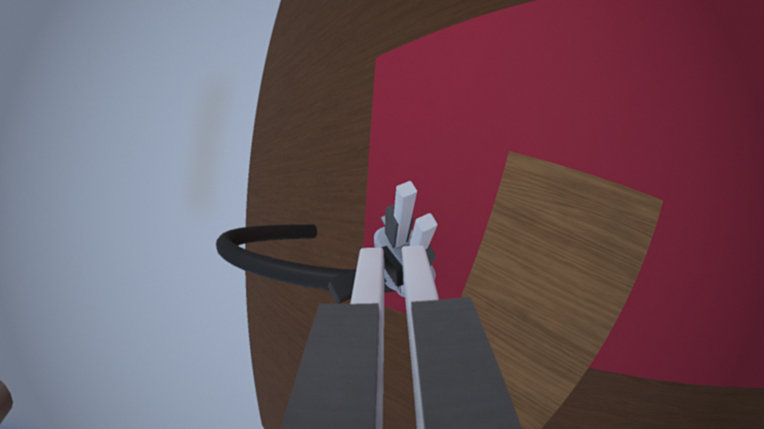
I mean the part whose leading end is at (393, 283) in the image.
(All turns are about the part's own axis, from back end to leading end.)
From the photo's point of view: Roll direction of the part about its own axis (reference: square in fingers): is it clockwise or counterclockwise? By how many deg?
Counterclockwise, 23°

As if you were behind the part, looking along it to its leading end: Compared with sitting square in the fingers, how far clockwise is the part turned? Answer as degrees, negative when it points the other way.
-23

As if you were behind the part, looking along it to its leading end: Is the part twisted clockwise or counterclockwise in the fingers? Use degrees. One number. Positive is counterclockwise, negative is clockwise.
23

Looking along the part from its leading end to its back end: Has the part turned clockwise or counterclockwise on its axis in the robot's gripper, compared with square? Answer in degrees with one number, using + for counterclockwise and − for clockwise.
-23

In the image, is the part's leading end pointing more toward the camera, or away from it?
Away
